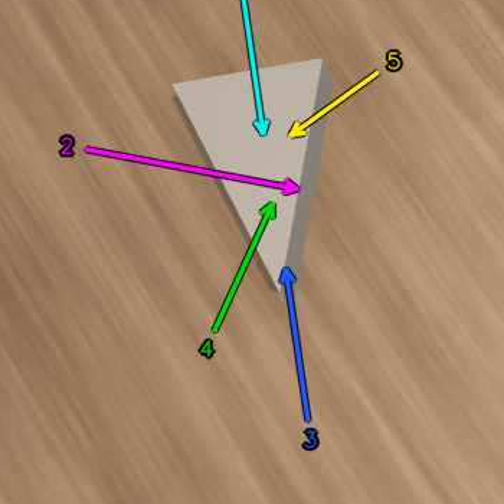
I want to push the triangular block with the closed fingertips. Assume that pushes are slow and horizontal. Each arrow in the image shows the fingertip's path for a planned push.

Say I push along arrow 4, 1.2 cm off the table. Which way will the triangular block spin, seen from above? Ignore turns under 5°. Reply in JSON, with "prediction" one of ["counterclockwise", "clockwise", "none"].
{"prediction": "counterclockwise"}
